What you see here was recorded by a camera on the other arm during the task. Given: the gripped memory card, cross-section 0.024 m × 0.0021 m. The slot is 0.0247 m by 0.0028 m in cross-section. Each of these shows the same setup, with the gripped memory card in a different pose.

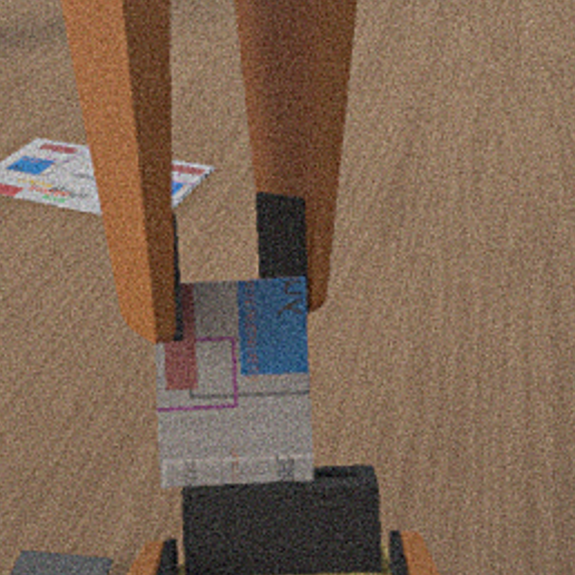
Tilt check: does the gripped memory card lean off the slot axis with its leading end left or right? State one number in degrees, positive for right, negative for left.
0
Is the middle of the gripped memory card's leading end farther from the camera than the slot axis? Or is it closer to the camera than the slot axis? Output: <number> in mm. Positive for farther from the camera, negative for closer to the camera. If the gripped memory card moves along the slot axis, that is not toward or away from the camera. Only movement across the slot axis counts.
-2
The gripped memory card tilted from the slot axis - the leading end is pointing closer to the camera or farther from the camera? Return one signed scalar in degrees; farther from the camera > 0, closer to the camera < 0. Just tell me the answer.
0
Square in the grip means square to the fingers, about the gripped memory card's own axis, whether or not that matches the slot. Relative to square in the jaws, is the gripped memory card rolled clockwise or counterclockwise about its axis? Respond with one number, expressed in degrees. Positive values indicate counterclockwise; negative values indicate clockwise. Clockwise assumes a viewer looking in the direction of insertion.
-31
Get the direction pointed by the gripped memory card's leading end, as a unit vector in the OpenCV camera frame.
[0.04, 1.00, 0.01]

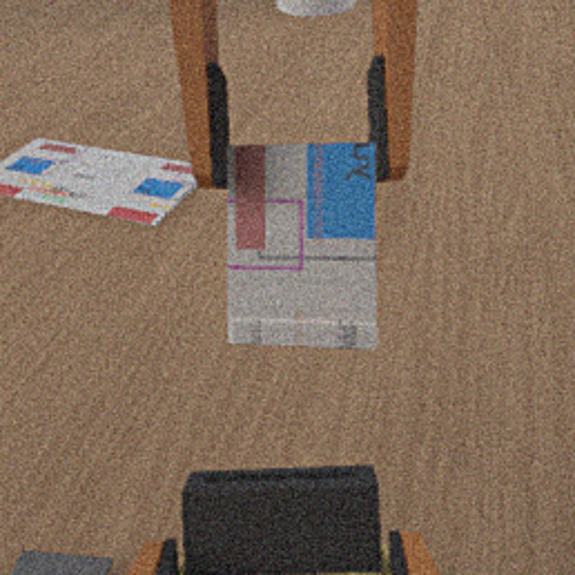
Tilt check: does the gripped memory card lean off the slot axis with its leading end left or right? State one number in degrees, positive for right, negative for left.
-2
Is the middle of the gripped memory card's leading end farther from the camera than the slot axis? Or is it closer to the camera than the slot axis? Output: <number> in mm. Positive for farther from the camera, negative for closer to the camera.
-2
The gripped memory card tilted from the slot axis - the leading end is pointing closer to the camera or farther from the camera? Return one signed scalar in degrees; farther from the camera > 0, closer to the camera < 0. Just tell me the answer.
0
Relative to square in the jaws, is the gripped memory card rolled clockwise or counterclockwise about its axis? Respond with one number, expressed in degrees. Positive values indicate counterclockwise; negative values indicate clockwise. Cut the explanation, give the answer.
-13
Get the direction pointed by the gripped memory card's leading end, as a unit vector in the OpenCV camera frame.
[0.00, 1.00, 0.01]
